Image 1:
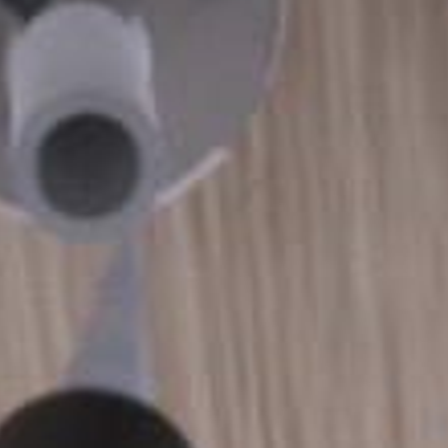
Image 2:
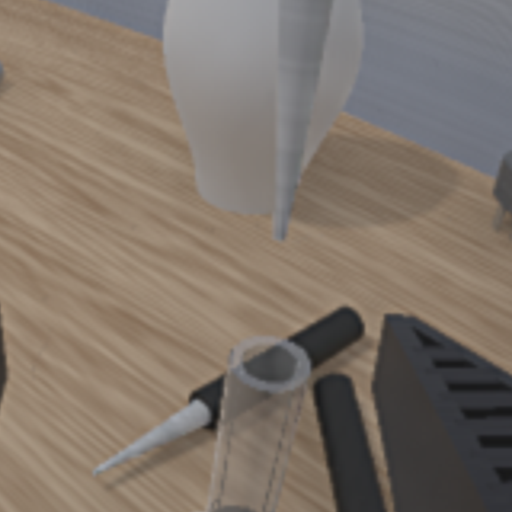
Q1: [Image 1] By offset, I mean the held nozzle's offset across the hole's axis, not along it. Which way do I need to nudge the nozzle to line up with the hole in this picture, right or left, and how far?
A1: Left, 2.7 mm
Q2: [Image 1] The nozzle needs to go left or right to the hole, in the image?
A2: Left
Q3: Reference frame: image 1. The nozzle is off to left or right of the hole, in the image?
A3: Right
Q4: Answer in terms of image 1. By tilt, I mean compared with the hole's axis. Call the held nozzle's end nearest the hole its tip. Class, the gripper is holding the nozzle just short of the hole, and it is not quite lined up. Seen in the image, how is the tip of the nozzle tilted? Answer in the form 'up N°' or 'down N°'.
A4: up 7.1°
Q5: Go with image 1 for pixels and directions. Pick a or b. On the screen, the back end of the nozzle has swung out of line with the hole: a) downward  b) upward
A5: a
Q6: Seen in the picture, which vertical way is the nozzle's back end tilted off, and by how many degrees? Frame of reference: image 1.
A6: Down, 7.1°
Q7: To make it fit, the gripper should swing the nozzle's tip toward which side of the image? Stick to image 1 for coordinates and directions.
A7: Left
